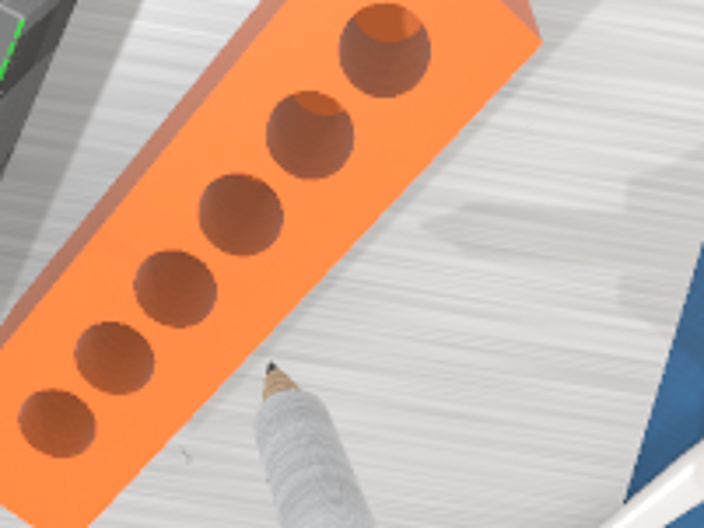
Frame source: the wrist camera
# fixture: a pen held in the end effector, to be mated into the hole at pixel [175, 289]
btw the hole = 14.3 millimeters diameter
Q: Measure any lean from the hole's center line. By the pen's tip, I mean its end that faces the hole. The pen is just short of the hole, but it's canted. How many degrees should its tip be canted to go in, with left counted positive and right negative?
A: -10.6°
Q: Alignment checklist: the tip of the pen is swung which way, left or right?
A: left
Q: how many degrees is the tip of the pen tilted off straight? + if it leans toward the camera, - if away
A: -8.8°
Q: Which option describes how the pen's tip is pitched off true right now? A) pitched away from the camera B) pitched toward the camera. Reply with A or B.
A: A
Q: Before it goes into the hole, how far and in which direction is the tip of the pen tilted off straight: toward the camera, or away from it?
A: 8.8° away from the camera
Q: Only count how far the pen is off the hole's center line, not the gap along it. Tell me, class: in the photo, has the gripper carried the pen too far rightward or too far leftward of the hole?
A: It has carried it too far rightward.
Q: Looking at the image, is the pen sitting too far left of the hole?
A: No
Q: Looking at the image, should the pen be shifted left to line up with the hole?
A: Yes
